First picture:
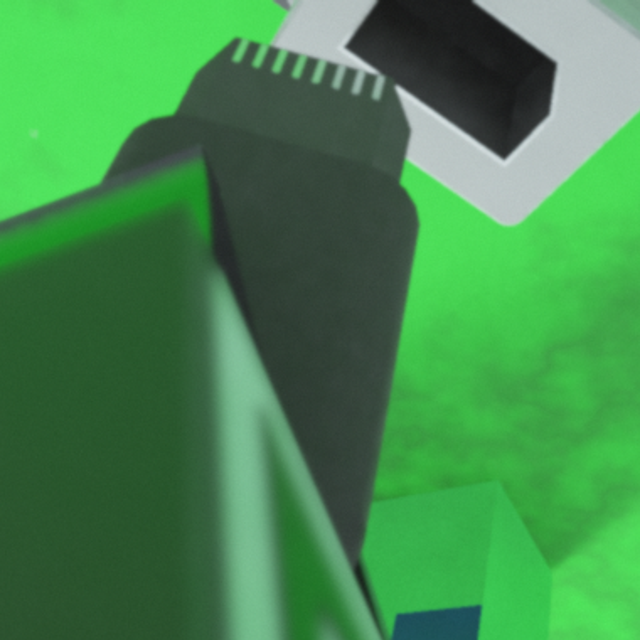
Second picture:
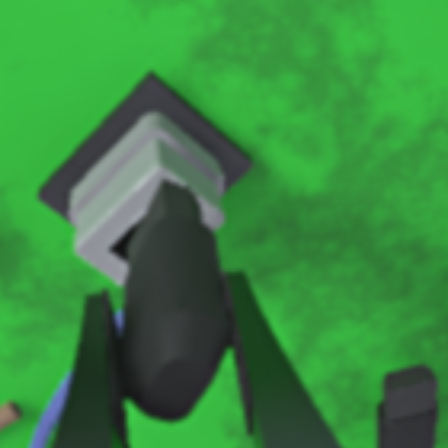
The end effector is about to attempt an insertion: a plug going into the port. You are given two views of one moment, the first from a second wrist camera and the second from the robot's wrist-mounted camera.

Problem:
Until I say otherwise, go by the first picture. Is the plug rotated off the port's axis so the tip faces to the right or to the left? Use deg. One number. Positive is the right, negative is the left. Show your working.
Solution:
Tip at (300,109)
10 mm back along its center line: (276,176)
If it were straight, that would be at (271,173)
The difference has a component of 6.1 px to the right
At about 13.26 px/mm, that's 6.1 / 13.26 = 0.5 mm
Its rear end leans asin(0.5 / 10) = 3° that way, so its tip points to the left
So: -3

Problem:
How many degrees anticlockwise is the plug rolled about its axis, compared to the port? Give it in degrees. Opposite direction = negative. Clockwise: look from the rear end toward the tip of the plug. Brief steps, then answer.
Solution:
Across its tip, its midline runs from (194,80) to (408,138)
Matched to the port, that would run from (206,48) to (391,168)
So it's rolled about 20° anticlockwise
So: +20

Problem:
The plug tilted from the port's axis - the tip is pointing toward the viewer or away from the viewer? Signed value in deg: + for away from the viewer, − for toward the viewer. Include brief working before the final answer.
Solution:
Tip at (300,109)
10 mm back along its center line: (276,176)
If it were straight, that would be at (271,173)
The difference has a component of 1.6 px away from the viewer
At about 11.38 px/mm, that's 1.6 / 11.38 = 0.1 mm
Its rear end leans asin(0.1 / 10) = 1° that way, so its tip points toward the viewer
So: -1
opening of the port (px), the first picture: (460,63)
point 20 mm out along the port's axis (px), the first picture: (429,184)
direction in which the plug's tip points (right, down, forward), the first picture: [0.25, -0.71, 0.66]
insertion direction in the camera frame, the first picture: [0.29, -0.68, 0.67]
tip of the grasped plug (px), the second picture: (166,220)
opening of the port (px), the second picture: (149,235)
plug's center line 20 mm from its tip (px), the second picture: (170,280)
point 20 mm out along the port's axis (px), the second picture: (153,287)
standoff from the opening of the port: 12.2 mm
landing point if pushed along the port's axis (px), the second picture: (162,192)
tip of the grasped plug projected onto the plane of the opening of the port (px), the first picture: (331,44)
